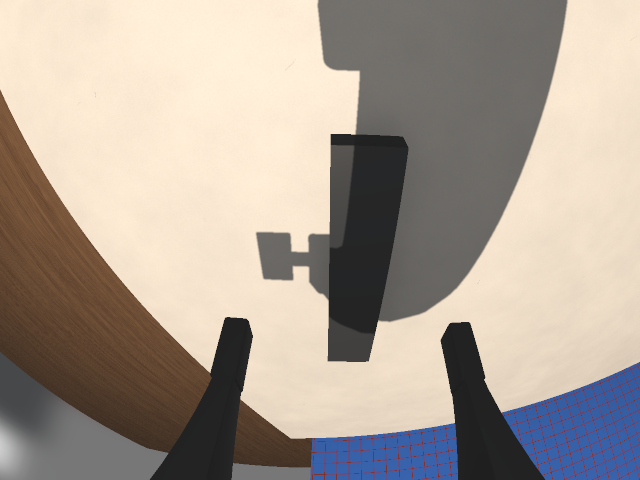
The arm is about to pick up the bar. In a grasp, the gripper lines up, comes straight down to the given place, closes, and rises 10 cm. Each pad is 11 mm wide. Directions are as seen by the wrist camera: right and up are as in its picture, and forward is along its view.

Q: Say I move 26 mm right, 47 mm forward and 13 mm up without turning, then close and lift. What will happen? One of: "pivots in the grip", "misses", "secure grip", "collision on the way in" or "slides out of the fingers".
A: misses

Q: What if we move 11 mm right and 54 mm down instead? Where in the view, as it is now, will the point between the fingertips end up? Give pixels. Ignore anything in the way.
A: [370, 443]

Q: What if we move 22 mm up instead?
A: [350, 275]

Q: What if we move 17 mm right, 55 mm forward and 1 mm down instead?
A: [370, 306]

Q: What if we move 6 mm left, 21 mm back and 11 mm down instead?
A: [336, 379]

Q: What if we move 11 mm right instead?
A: [378, 331]

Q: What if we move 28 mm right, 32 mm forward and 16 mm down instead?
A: [397, 343]

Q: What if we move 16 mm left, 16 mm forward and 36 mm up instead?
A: [309, 241]
